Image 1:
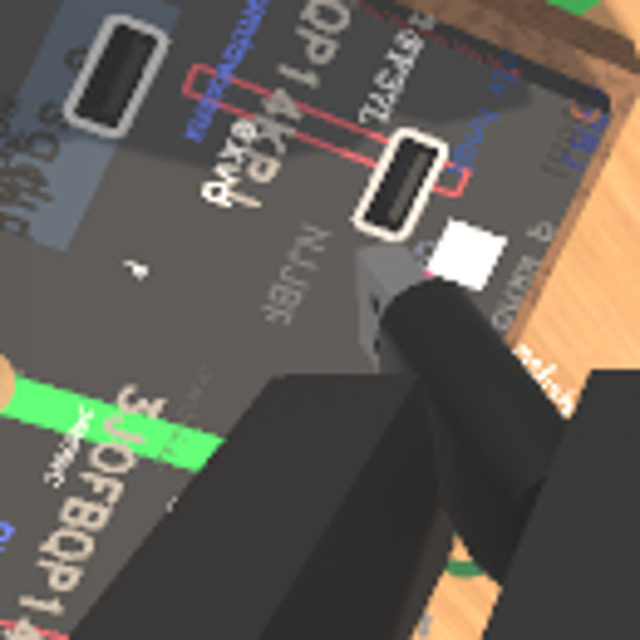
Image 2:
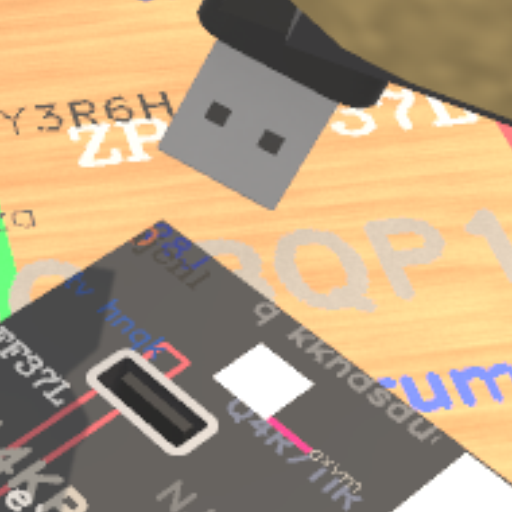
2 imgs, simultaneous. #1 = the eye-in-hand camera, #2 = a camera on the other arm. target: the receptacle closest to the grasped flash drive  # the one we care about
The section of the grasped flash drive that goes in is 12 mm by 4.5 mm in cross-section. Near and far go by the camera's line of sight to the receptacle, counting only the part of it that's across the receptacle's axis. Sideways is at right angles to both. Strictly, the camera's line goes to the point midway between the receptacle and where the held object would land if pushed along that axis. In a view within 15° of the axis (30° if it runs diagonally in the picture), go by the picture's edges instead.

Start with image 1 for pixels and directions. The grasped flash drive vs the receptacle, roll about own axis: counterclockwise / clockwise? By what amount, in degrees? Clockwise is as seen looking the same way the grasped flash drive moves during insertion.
27° counterclockwise
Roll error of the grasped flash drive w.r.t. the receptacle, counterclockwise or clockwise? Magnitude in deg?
27° counterclockwise
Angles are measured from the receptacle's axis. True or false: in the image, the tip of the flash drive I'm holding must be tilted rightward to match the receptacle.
True
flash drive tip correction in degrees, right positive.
30
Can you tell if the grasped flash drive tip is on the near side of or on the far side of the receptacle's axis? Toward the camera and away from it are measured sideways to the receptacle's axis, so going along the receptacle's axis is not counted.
far side
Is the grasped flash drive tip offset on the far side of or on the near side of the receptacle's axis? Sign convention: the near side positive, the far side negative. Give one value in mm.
-1.8
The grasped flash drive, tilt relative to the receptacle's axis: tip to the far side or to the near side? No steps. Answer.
near side
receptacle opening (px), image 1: (401,185)
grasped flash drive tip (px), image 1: (379,291)
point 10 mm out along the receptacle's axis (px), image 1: (390,206)
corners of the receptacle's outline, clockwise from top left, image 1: (403,135), (440,149), (399,235), (361,221)
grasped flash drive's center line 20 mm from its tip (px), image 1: (454,397)
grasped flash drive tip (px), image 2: (217,174)
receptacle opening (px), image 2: (151,401)
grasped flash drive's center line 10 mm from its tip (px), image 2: (271,81)
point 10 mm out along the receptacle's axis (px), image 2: (159,340)
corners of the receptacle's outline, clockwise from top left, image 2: (94,377), (127,355), (209,425), (176,449)
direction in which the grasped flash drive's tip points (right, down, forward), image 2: [-0.38, 0.81, 0.45]
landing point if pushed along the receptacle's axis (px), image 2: (179,398)
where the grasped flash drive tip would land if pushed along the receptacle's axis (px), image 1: (415,204)
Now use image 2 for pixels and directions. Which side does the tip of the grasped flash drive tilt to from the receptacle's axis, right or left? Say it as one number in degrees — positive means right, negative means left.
-20
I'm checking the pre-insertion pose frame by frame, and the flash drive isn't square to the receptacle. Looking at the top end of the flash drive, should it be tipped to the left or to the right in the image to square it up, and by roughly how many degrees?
To the left, about 20°
